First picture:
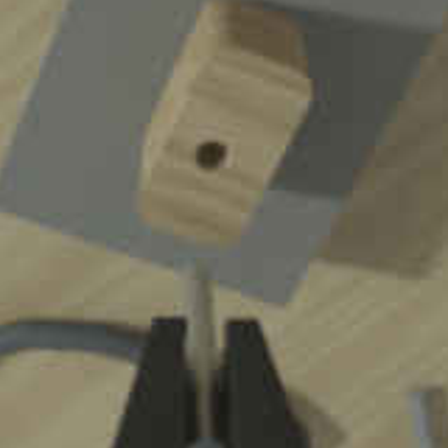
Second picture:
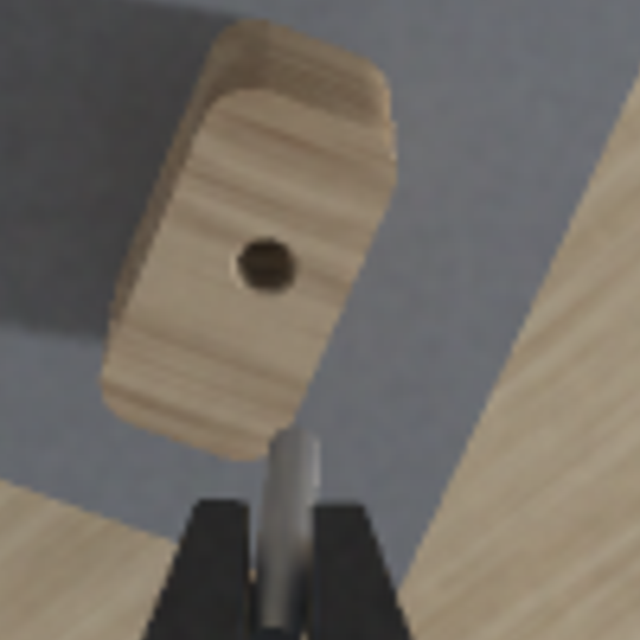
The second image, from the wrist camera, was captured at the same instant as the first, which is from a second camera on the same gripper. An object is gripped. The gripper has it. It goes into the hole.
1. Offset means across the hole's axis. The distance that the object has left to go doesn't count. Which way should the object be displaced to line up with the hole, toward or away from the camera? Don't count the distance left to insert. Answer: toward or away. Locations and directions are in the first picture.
away
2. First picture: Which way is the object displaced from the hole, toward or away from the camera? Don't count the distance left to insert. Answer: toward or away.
toward
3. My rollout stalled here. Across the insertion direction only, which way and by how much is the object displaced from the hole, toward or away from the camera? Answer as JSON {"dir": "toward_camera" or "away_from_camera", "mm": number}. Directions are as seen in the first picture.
{"dir": "toward_camera", "mm": 1.6}
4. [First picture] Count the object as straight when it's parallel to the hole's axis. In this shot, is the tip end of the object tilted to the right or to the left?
It's tilted to the left.
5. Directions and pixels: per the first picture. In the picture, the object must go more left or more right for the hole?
More right
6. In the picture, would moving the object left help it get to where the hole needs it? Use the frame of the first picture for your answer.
No
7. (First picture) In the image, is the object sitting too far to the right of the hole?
No
